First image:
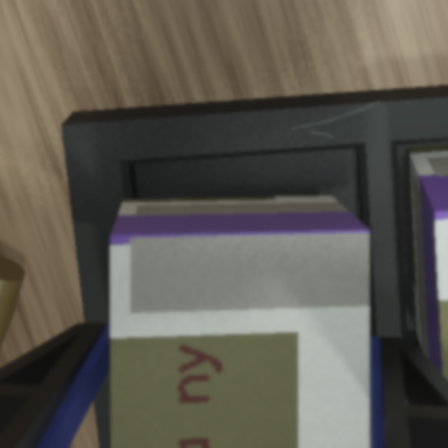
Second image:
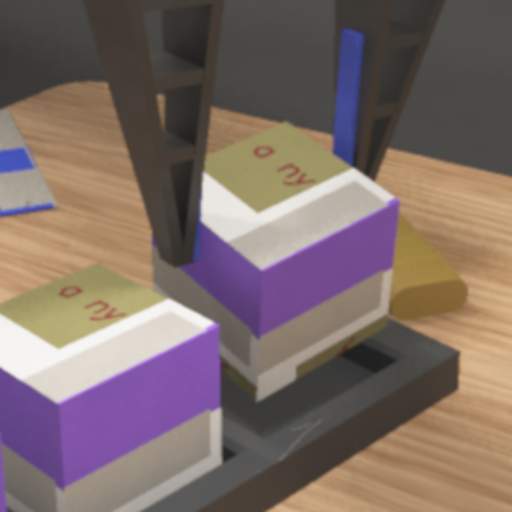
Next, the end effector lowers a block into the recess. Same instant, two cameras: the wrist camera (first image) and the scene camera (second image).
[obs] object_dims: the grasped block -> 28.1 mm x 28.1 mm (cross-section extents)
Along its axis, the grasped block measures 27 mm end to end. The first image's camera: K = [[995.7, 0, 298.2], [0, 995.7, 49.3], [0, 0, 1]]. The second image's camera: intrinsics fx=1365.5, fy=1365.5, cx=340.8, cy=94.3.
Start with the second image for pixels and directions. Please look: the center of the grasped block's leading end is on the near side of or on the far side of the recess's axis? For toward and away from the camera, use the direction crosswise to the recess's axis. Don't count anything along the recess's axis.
far side
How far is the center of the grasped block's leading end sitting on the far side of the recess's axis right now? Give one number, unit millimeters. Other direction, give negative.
4.0
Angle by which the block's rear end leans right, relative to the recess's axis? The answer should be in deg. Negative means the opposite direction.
2.2
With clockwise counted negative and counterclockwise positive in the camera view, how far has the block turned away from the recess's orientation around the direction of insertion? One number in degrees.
-4.8°
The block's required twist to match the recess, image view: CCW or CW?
CCW
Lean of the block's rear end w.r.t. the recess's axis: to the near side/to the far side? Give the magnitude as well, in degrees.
near side, 12.4°
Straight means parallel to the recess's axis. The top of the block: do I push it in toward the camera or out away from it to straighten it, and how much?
Out away from the camera, 12.4 degrees
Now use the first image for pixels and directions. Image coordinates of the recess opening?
(252, 267)
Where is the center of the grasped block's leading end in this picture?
(228, 301)
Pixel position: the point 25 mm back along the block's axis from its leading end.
(240, 357)
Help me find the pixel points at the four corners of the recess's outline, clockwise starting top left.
(127, 166), (358, 150), (372, 363), (150, 379)
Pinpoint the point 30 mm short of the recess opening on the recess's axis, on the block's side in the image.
(243, 375)
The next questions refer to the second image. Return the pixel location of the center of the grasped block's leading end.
(269, 317)
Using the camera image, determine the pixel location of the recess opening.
(266, 356)
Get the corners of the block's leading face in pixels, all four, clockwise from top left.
(152, 307), (280, 243), (386, 327), (256, 402)
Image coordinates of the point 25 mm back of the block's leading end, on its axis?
(274, 199)
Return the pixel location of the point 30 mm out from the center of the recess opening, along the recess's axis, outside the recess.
(265, 193)
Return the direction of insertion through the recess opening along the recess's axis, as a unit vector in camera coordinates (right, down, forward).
[-0.01, 0.94, 0.35]
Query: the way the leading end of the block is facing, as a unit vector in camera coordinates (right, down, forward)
[-0.06, 0.84, 0.54]
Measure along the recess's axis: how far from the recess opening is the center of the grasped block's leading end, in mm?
5.2 mm
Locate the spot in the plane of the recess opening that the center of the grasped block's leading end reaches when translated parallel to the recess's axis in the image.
(269, 344)
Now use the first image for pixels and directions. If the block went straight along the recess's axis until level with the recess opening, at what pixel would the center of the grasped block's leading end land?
(230, 285)
